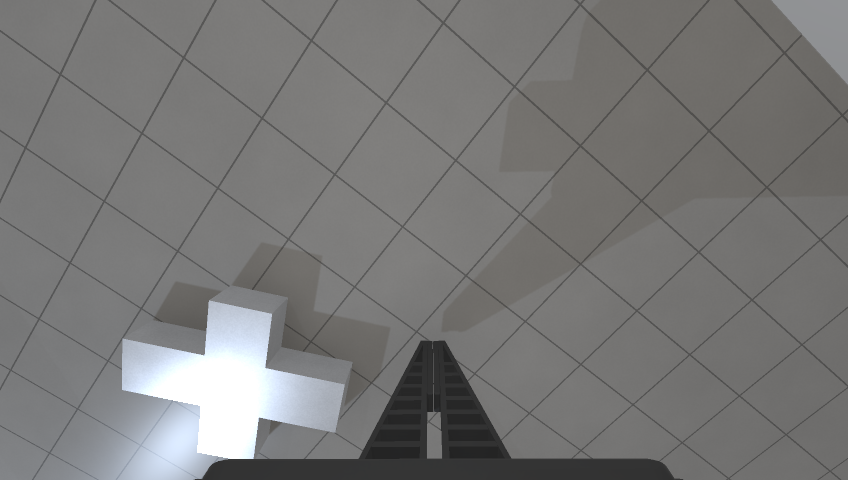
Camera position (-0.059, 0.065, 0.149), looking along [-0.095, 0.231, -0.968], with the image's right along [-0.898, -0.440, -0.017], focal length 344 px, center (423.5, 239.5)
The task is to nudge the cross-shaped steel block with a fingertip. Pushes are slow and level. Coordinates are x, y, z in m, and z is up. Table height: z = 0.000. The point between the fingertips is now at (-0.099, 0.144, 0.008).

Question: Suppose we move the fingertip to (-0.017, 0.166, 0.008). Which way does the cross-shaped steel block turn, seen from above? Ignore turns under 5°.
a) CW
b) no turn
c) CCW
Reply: c
